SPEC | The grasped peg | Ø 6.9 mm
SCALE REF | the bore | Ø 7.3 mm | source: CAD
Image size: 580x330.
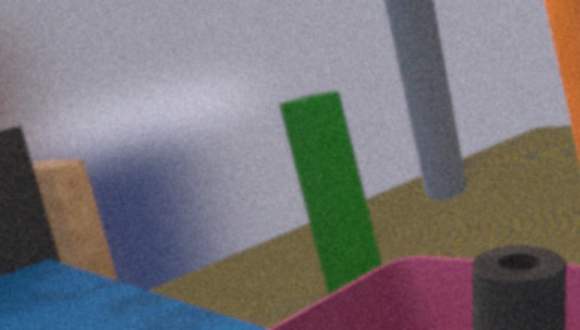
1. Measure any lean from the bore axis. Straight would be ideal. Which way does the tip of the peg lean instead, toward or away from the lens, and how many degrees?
Away from the lens, 19.4°

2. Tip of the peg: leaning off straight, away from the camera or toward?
Away

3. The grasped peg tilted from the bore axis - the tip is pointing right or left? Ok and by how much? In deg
right, 7.6°

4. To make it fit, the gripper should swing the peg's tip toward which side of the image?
Left

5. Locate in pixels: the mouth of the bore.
(519, 261)

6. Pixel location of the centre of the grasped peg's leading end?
(446, 189)

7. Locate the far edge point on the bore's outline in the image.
(518, 253)

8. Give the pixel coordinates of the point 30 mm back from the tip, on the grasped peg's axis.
(413, 22)

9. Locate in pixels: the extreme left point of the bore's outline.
(497, 262)

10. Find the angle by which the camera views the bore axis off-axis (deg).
67.9°

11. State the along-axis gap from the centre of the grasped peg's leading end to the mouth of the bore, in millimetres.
12.7 mm

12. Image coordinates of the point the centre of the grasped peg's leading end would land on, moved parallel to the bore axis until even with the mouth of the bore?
(447, 263)

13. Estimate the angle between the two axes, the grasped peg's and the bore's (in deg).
20.8°
